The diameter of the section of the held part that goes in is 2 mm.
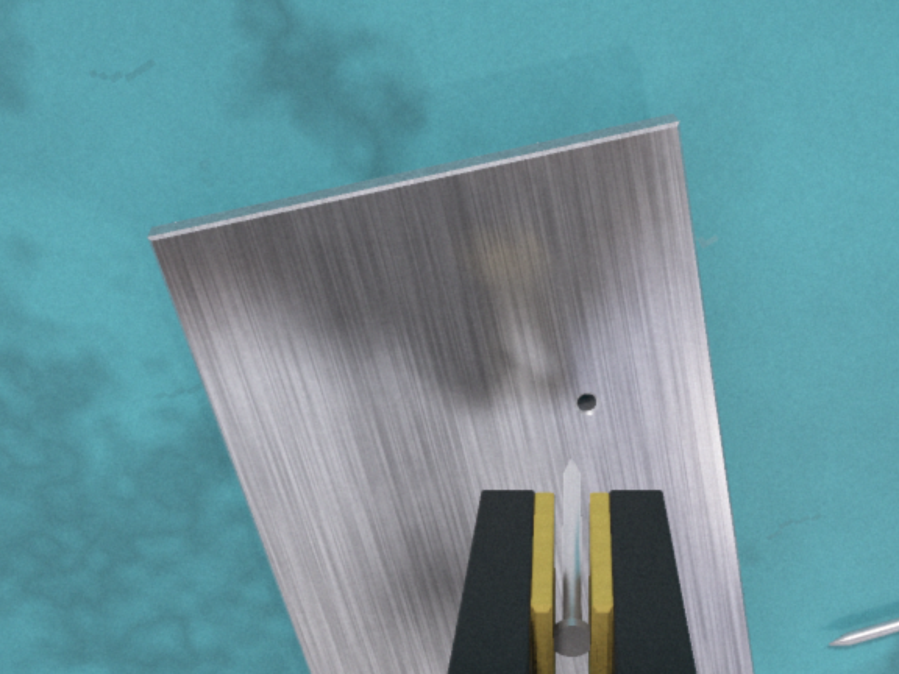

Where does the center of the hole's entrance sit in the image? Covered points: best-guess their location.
(587, 403)
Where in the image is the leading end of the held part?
(572, 458)
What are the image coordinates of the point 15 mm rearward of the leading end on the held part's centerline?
(572, 542)
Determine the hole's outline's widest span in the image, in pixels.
20
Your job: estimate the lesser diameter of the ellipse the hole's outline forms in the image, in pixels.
17
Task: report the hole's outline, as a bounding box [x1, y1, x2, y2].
[577, 395, 597, 412]
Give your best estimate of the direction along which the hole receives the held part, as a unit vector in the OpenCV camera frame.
[-0.13, -0.49, 0.86]
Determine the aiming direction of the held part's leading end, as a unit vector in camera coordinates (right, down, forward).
[0.00, -0.60, 0.80]
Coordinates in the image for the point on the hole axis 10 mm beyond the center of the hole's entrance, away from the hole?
(599, 442)
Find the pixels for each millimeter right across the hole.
7.9
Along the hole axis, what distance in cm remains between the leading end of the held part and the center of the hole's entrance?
1.10 cm
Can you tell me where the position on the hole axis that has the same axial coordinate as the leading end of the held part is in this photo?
(600, 446)
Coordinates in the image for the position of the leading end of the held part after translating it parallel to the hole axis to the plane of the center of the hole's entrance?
(560, 415)
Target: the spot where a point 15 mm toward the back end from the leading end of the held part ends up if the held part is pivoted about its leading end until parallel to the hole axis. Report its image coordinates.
(590, 527)
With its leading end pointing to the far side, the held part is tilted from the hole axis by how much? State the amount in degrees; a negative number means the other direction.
-5.4
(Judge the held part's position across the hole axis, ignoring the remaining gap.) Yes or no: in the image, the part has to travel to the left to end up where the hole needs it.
No
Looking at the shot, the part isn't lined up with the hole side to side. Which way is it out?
Left
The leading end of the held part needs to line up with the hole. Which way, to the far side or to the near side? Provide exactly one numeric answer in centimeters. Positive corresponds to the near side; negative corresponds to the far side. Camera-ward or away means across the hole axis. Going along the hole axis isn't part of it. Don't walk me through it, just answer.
+0.05
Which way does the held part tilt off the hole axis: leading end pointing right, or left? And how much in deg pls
9.2 deg right
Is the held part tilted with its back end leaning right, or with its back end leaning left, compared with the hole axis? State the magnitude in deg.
9.2 deg left
